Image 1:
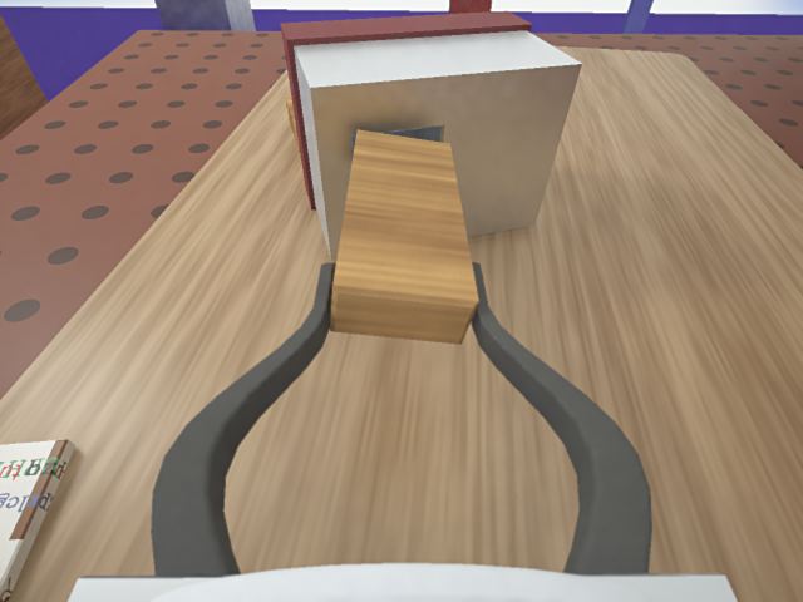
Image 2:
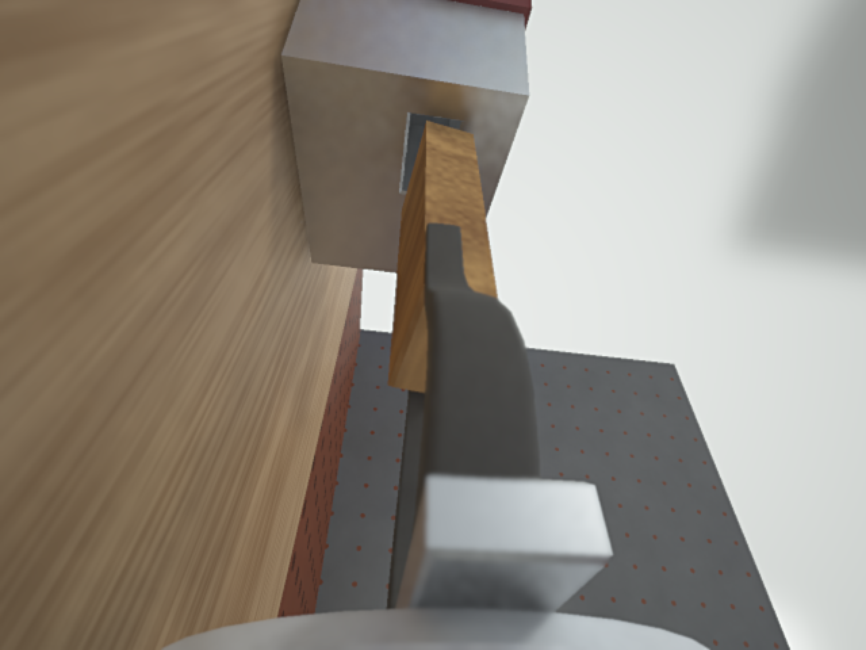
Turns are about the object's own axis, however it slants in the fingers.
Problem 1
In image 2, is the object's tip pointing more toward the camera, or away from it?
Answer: away

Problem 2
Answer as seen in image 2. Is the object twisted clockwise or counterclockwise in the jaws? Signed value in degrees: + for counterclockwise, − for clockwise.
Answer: -9

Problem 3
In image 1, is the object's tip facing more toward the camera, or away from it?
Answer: away

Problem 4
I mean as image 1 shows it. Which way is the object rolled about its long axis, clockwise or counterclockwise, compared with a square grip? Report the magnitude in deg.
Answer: 9° clockwise

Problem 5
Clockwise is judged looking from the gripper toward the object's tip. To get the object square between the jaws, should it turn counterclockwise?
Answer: yes
